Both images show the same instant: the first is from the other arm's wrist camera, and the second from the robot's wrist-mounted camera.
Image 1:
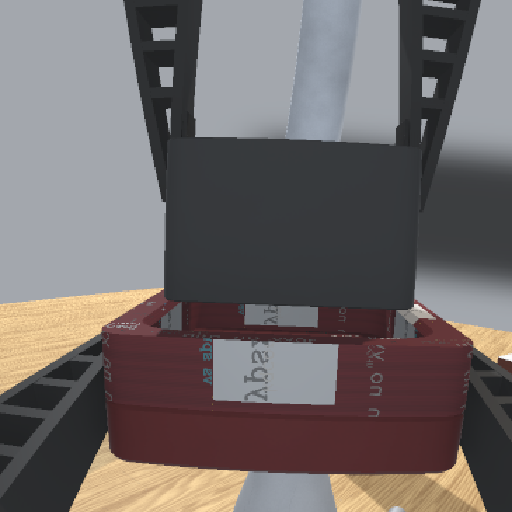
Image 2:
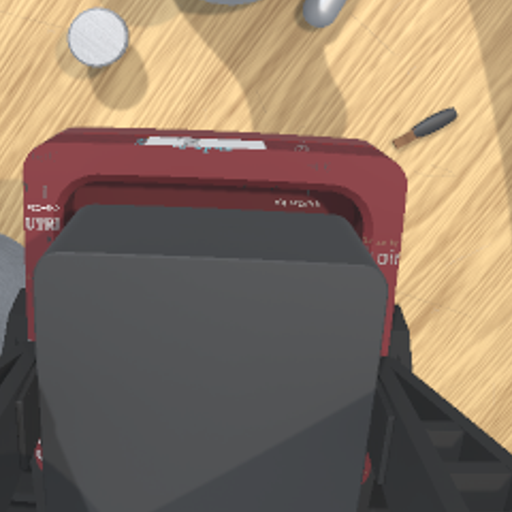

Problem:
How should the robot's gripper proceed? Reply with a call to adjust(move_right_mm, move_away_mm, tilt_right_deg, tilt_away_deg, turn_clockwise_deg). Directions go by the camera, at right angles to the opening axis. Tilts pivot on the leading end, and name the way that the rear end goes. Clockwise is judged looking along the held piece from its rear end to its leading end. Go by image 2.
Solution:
adjust(0.0, 0.0, 0, 0, 0)
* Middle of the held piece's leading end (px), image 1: [289, 287]
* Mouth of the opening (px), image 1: [288, 305]
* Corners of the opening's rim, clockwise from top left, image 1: [141, 326], [195, 285], [383, 292], [433, 337]
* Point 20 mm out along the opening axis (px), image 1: [291, 232]
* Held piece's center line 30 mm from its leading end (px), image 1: [293, 177]
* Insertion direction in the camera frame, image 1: [-0.04, 0.99, 0.16]
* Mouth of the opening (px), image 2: [208, 331]
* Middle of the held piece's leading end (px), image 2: [208, 340]
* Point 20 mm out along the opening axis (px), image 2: [206, 369]
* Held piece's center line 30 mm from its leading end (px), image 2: [205, 404]
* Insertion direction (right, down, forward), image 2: [0.02, -0.36, 0.93]
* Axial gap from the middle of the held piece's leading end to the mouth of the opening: 5.1 mm
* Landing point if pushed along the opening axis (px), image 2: [208, 331]
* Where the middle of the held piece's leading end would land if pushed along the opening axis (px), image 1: [288, 305]

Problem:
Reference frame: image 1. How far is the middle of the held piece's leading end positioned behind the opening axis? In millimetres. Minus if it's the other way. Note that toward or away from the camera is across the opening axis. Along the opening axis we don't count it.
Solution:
0.0
